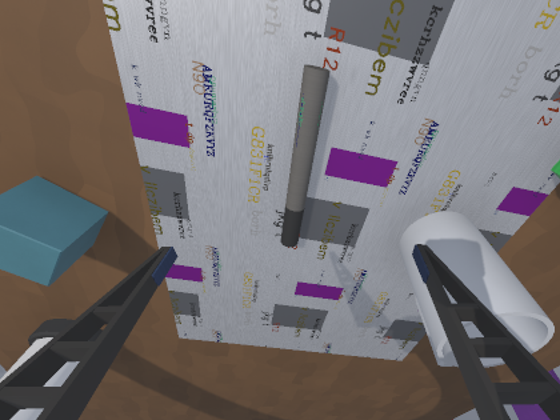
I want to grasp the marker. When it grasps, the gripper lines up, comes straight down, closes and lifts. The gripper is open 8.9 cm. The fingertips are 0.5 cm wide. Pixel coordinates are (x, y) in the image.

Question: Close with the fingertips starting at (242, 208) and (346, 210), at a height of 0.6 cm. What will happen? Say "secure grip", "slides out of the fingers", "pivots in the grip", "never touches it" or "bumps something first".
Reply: secure grip
